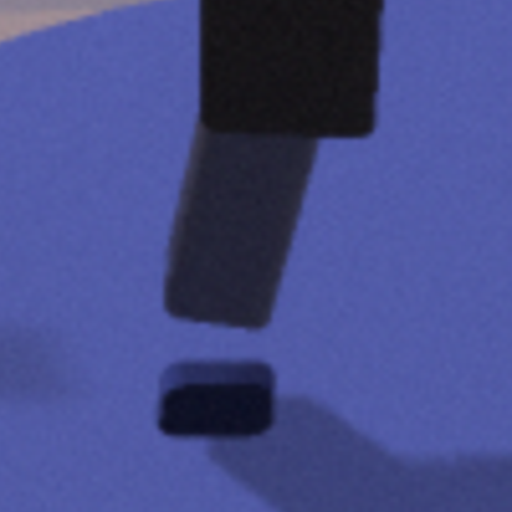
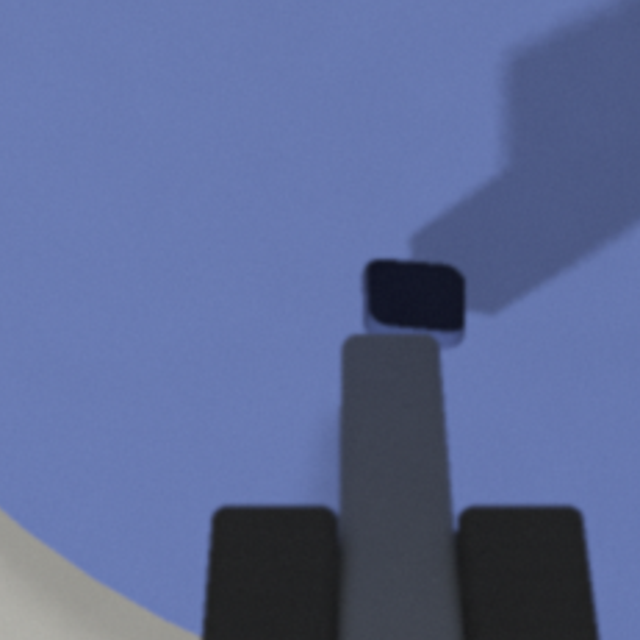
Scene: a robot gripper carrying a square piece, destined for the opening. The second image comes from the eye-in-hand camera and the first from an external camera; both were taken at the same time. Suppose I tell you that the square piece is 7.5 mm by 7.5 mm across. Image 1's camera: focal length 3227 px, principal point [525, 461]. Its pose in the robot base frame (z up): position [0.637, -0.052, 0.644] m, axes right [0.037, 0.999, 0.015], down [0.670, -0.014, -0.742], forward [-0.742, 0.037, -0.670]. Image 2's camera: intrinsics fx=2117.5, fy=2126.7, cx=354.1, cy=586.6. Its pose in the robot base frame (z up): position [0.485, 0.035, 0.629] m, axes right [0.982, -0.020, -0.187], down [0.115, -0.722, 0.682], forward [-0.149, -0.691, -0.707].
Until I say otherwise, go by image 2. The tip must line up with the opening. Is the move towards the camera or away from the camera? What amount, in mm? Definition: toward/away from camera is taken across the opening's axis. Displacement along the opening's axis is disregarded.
0.7 mm away
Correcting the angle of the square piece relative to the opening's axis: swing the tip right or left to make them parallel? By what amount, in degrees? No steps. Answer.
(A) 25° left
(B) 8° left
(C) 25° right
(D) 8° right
D
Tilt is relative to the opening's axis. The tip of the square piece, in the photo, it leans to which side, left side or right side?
left
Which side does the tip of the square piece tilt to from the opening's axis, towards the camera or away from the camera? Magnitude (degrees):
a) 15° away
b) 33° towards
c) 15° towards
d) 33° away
a
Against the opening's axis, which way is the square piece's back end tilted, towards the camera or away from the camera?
towards
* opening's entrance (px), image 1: [216, 398]
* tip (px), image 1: [218, 282]
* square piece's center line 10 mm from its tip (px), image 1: [243, 188]
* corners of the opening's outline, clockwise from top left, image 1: [160, 361], [276, 359], [273, 436], [154, 438]
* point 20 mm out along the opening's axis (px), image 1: [201, 173]
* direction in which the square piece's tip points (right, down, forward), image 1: [-0.23, 0.59, 0.77]
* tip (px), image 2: [390, 378]
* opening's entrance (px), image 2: [413, 304]
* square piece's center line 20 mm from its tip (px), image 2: [394, 507]
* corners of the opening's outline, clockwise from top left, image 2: [361, 256], [466, 265], [464, 351], [363, 341]
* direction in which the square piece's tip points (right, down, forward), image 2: [0.00, -0.52, 0.85]
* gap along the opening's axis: 10.6 mm
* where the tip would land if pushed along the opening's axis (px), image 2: [413, 297]
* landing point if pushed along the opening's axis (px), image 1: [226, 398]
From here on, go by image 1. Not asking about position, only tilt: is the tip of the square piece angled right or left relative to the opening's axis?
left
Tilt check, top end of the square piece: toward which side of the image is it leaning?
Right
